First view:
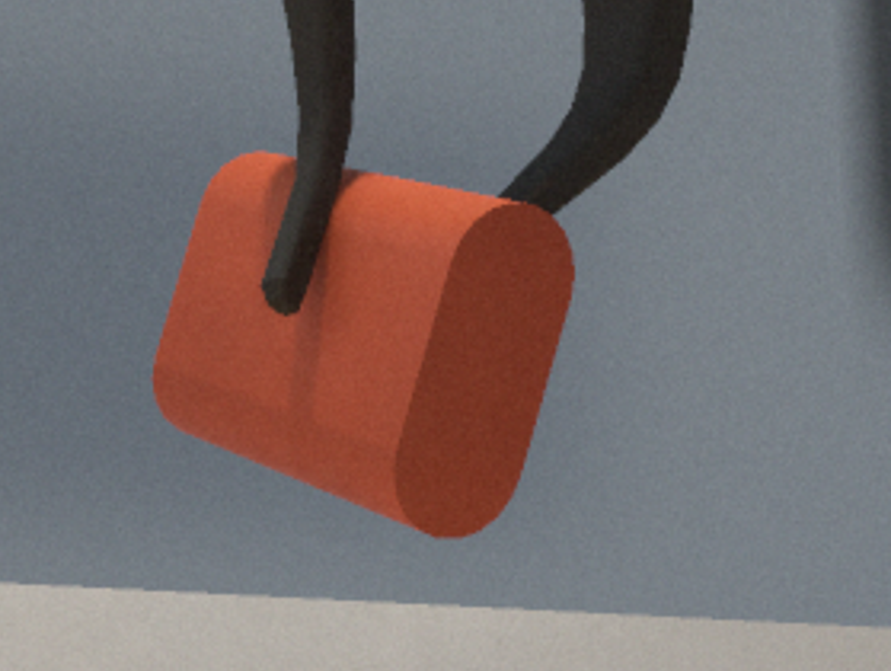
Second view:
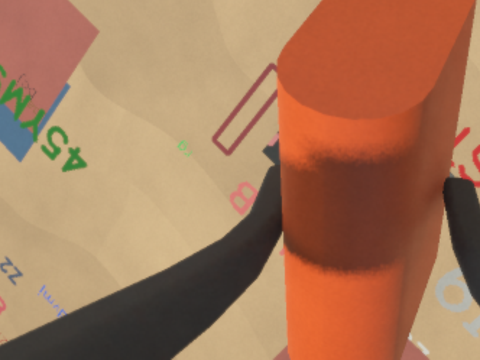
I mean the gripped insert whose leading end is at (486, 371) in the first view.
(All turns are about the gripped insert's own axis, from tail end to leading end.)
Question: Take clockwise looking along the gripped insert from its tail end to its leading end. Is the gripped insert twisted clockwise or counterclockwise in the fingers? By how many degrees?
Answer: 18° clockwise

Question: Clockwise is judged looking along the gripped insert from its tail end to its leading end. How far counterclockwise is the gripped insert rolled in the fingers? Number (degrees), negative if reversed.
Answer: -18
